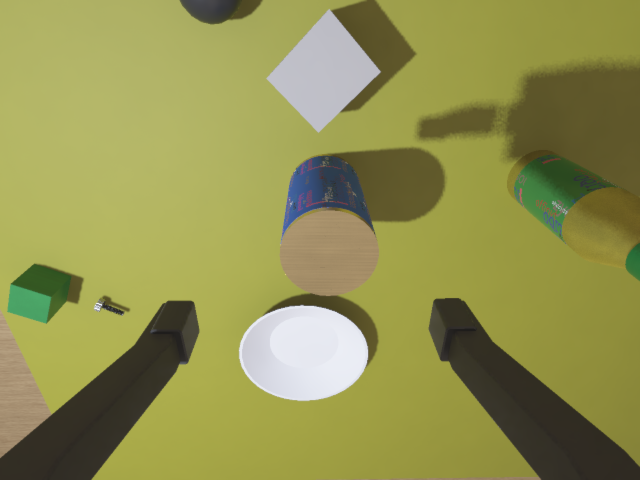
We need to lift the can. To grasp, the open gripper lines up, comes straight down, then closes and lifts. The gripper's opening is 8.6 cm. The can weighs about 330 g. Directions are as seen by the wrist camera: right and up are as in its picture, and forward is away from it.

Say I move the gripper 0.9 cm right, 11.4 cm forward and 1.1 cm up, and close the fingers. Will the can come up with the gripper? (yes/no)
no
